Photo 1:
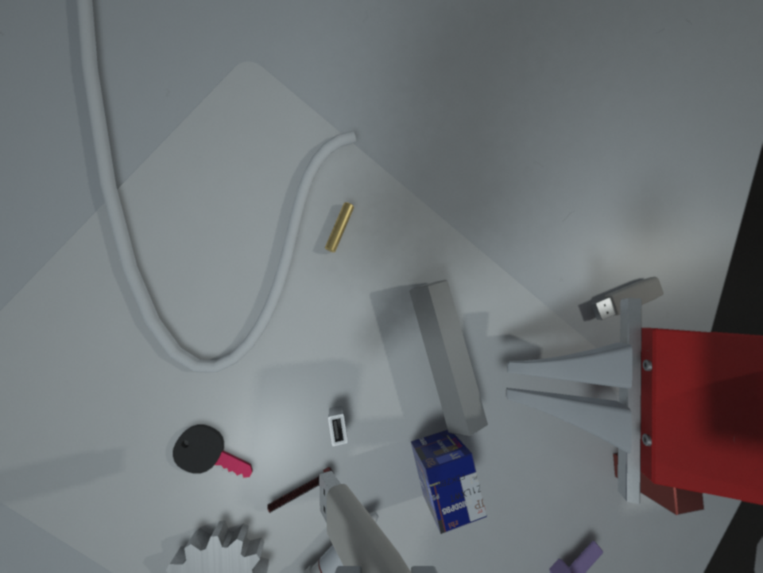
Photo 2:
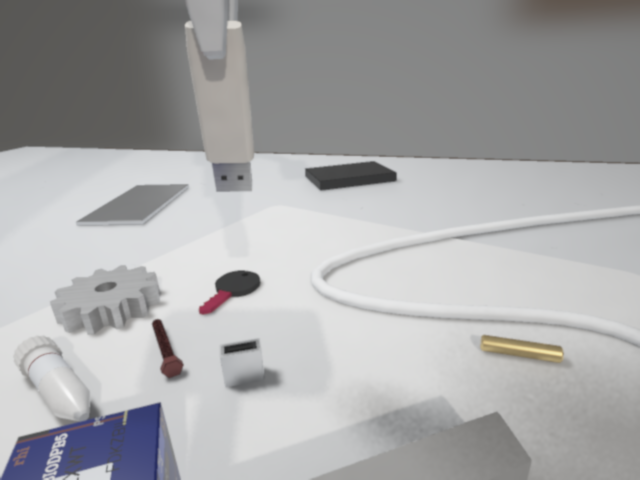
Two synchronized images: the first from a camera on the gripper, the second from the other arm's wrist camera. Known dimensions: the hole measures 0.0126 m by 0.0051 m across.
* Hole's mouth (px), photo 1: (337, 430)
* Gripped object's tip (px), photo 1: (325, 490)
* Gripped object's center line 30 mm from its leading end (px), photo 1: (360, 546)
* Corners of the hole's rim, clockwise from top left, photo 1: (331, 419), (340, 417), (344, 440), (334, 442)
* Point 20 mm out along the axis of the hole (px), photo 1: (338, 447)
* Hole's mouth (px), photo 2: (240, 347)
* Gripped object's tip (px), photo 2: (234, 188)
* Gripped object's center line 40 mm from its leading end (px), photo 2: (219, 67)
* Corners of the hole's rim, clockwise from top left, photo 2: (223, 346), (256, 340), (257, 348), (223, 354)
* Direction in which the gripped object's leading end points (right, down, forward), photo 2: [-0.04, 0.73, 0.68]
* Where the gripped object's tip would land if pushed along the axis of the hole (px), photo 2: (253, 338)
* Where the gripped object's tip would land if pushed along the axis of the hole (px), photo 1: (328, 421)

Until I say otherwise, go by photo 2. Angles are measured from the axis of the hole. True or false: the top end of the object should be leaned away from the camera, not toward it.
True

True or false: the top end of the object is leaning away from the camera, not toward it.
False

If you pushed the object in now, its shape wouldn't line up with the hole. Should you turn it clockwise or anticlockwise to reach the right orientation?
Turn it anticlockwise.

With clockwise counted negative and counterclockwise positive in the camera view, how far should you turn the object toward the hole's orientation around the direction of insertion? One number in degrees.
+8°

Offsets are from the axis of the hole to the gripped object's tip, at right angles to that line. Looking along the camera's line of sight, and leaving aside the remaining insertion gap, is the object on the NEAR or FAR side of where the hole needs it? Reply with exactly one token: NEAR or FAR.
FAR

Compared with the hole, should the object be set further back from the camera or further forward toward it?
Further forward

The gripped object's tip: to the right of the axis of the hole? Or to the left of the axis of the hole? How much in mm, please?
Right, 6 mm

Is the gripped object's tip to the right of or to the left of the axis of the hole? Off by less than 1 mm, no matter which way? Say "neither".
Right

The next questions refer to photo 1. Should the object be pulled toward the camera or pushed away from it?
pushed

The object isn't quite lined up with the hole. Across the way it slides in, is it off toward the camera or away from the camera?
toward

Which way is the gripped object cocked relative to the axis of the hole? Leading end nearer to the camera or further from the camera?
Further

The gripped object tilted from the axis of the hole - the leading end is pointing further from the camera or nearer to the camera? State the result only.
Further
